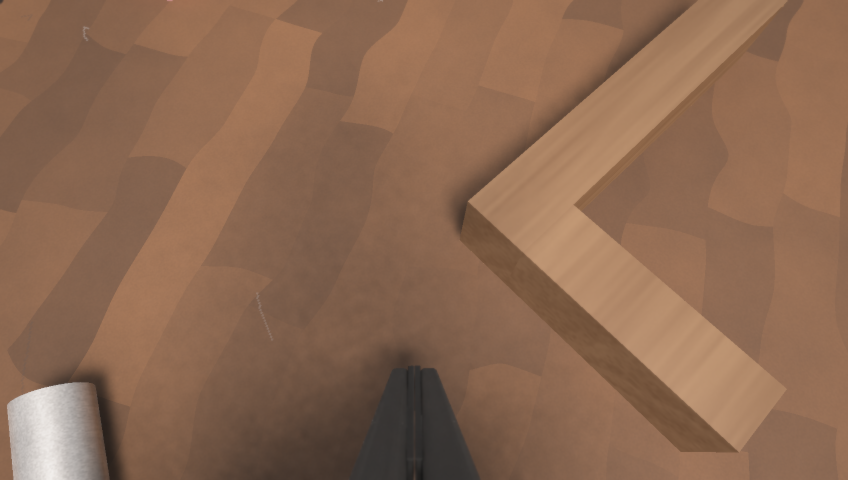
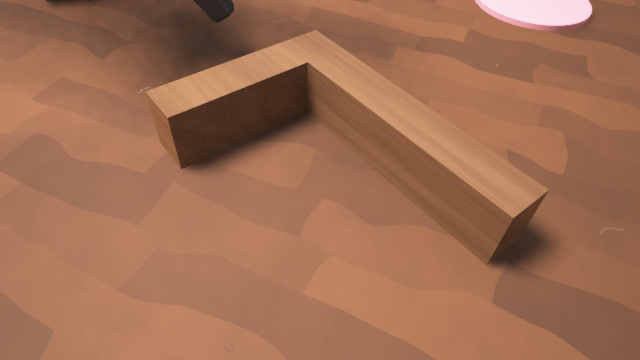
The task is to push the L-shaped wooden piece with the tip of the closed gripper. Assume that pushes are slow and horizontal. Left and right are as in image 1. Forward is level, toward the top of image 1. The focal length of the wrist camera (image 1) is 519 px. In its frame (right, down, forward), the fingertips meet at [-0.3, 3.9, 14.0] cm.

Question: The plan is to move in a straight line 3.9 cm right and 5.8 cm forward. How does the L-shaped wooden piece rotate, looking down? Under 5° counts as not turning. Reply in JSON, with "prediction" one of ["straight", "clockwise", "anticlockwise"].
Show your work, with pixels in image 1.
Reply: The push goes from [414, 385] to [540, 195].
In image 1, it goes mostly up.
The center of mass is at [626, 183]. Projected to the push's height, it's at [639, 166].
The push's line passes left of the center of mass.
Pushing up, left of the center of mass, turns it clockwise.
Answer: {"prediction": "clockwise"}
